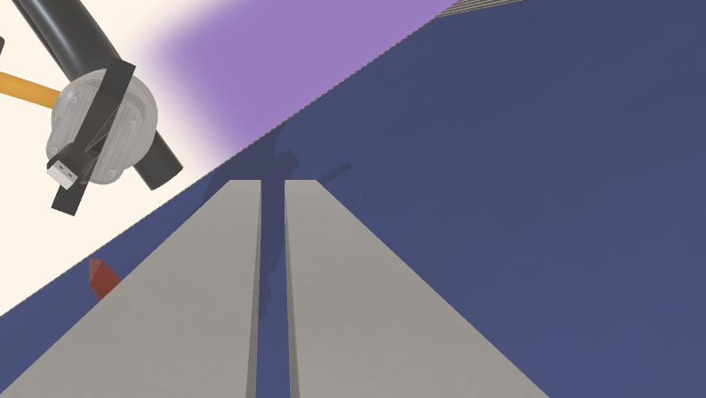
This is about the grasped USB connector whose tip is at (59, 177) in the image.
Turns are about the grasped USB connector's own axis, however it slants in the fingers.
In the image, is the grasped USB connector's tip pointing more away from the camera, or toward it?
toward

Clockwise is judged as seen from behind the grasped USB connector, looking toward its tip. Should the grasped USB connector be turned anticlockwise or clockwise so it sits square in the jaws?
clockwise

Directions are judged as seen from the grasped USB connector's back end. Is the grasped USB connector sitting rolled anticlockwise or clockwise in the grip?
anticlockwise

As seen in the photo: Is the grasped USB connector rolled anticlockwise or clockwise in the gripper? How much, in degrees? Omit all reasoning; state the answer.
clockwise, 21.1°

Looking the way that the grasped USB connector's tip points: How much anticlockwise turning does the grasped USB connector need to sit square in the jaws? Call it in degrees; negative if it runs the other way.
-21.1
